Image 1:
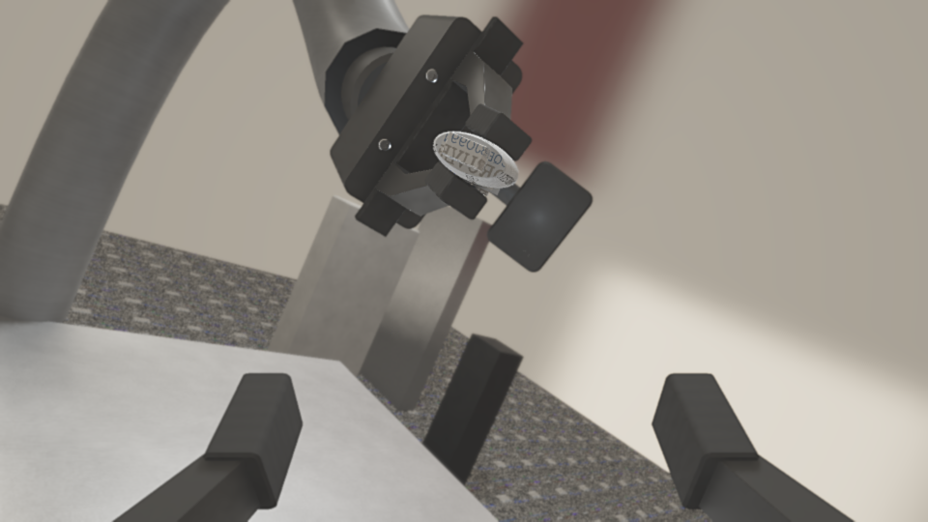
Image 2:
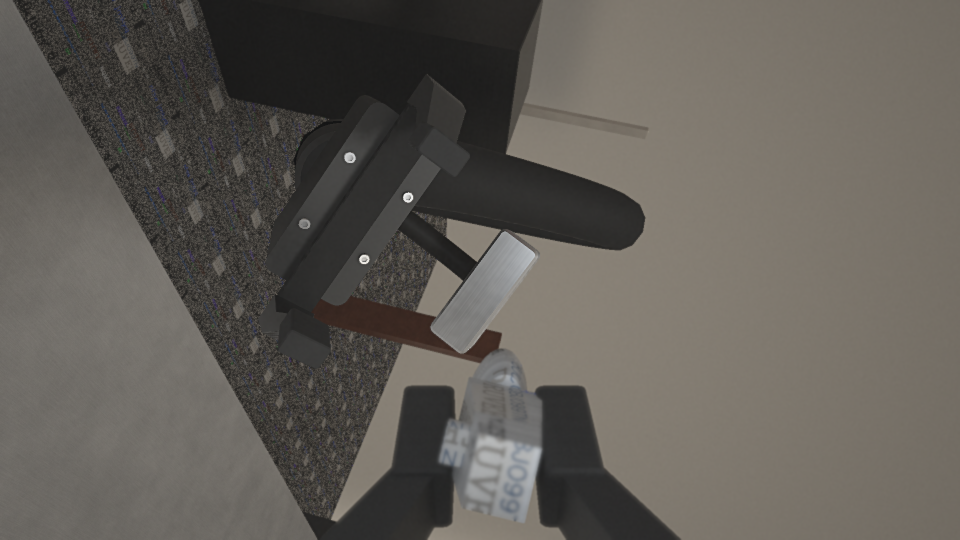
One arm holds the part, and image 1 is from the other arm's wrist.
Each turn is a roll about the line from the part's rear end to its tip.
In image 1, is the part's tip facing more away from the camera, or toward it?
toward

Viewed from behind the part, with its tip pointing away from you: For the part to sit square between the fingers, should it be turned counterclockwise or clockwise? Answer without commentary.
counterclockwise
